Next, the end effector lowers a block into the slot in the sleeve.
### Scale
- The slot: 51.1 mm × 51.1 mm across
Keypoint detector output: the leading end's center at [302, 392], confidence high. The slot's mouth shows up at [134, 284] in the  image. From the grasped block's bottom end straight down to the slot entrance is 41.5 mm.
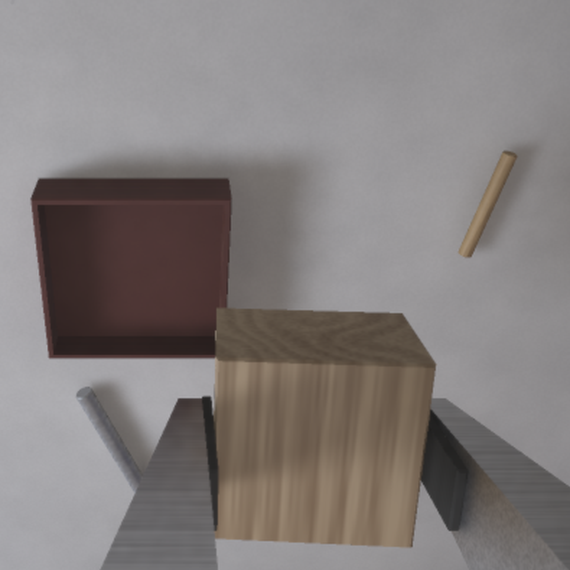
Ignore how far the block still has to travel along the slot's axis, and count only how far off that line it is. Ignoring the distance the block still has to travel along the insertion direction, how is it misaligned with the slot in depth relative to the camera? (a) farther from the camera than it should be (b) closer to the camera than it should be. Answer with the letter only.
a
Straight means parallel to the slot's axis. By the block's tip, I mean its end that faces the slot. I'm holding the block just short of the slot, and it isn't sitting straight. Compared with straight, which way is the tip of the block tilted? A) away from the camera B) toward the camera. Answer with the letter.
A
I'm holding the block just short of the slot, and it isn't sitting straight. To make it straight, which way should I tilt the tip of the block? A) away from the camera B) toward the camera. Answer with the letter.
B
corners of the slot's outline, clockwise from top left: [37, 205], [225, 205], [219, 355], [53, 355]
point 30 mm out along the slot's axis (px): [128, 347]
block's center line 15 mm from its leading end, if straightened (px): [312, 435]
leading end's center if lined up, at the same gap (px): [125, 376]
